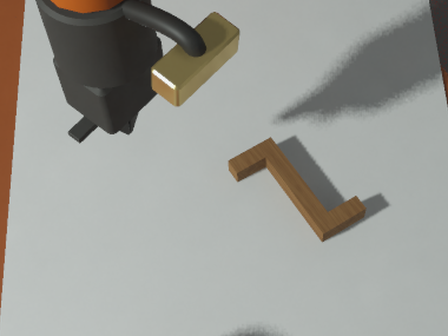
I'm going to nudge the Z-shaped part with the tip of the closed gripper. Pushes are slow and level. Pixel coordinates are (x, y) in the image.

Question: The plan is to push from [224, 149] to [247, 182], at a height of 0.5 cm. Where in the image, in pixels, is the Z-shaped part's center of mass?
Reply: [296, 188]

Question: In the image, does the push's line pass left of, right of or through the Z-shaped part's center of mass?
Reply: Left of it

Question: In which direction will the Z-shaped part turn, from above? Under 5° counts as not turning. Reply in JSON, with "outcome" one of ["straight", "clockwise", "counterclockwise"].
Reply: {"outcome": "counterclockwise"}
